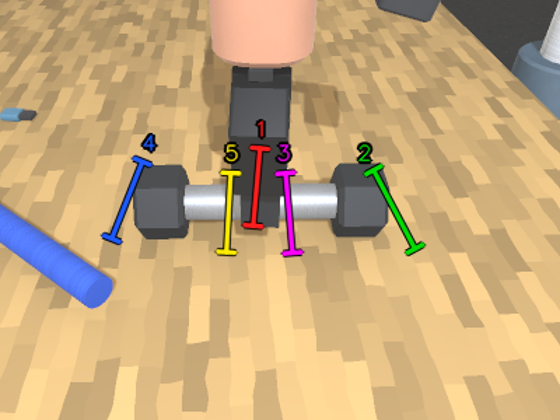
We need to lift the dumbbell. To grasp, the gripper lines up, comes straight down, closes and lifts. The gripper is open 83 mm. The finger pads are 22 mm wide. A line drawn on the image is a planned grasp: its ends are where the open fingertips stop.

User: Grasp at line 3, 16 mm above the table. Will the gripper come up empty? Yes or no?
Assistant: No
